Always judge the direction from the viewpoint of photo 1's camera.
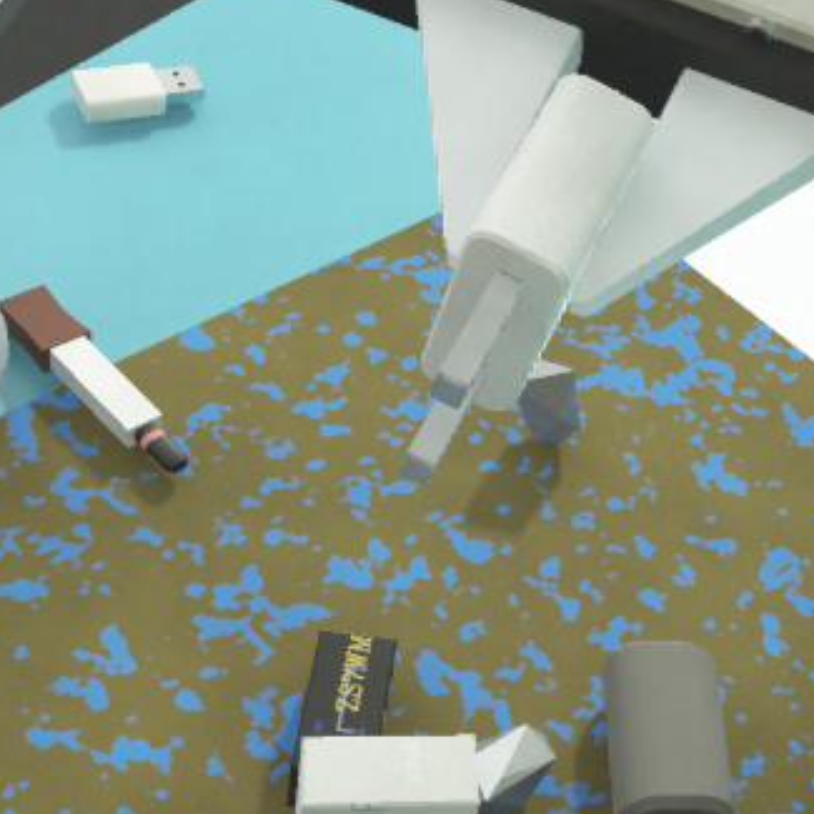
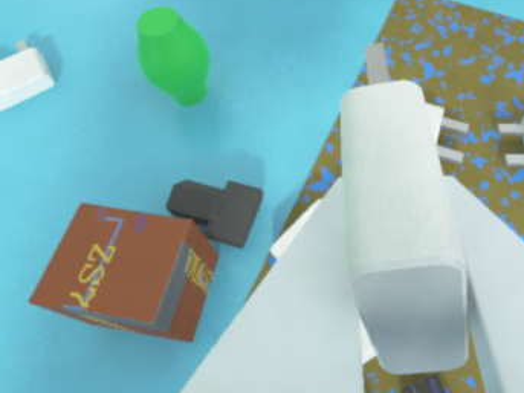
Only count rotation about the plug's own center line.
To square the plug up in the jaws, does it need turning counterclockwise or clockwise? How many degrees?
Counterclockwise, 12°
